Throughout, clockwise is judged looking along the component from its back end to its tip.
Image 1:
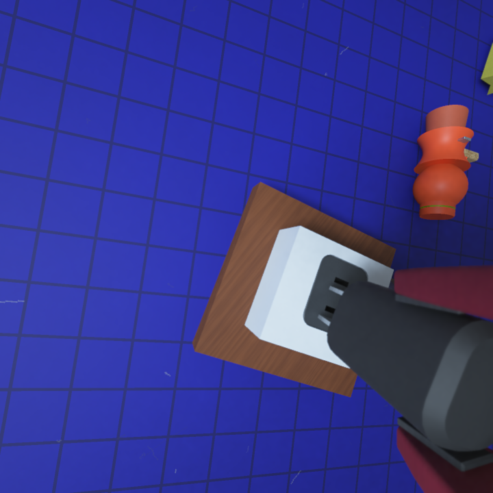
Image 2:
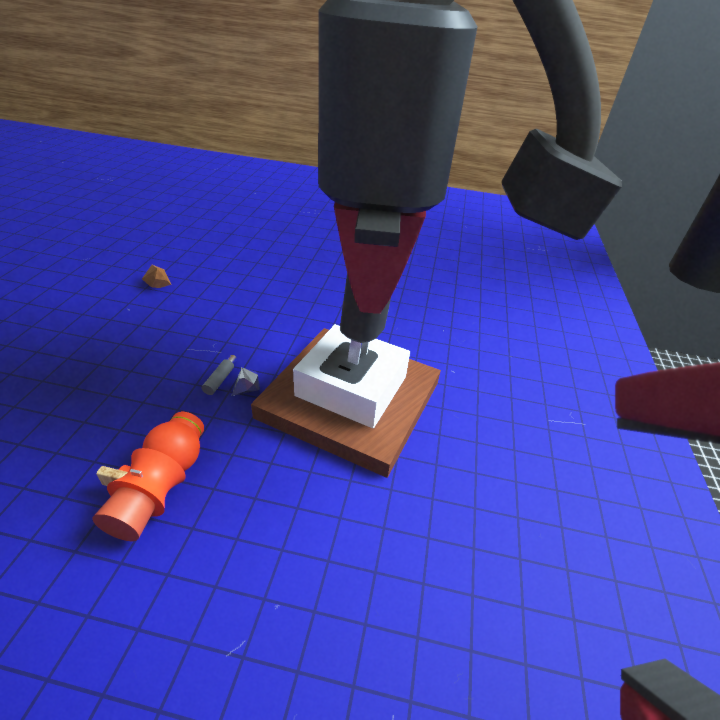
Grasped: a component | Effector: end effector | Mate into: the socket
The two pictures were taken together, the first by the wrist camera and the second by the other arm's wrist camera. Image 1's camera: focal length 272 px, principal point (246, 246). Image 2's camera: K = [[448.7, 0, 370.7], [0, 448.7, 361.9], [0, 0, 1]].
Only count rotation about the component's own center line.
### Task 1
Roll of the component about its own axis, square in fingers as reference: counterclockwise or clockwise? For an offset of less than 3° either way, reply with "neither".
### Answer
Clockwise
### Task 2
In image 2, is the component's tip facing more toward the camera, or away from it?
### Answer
Away
